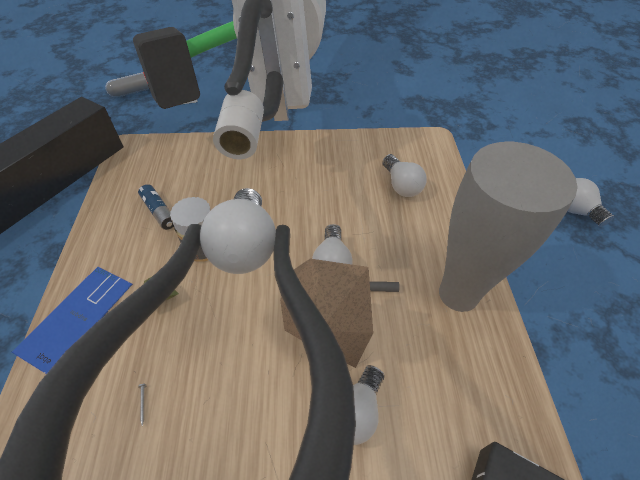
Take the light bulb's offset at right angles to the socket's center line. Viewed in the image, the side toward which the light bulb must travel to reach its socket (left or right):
Left
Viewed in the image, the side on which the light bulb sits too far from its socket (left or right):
Right
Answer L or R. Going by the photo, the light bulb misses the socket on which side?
R
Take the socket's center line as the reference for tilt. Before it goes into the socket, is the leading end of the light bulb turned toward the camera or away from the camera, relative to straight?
away
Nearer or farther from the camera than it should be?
farther
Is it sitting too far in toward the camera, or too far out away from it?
Too far out away from it
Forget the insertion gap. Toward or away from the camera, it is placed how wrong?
Too far away from the camera
